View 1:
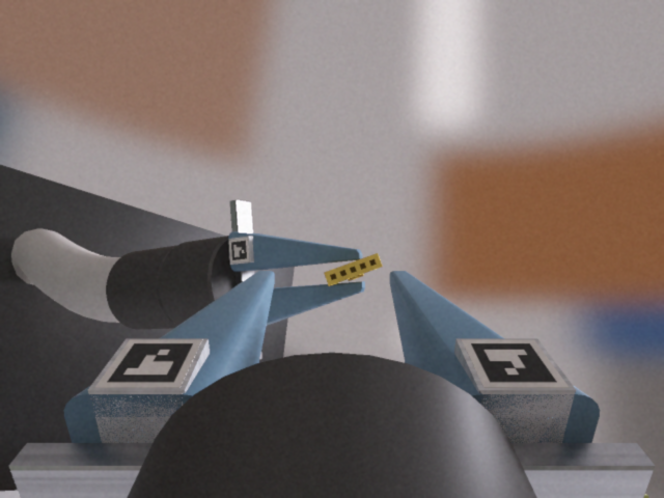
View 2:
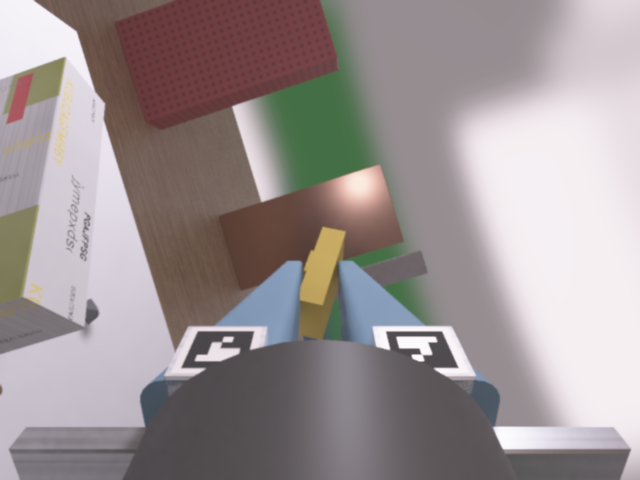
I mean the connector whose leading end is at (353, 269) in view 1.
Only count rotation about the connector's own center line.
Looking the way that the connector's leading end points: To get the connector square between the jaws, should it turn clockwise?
no

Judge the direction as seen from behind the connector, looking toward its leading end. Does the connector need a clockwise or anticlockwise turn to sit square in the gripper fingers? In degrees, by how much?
anticlockwise, 15°

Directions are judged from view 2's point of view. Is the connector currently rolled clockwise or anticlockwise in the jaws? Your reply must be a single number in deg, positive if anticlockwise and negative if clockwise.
-15

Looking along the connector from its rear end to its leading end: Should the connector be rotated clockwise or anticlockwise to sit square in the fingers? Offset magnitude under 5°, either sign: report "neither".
anticlockwise
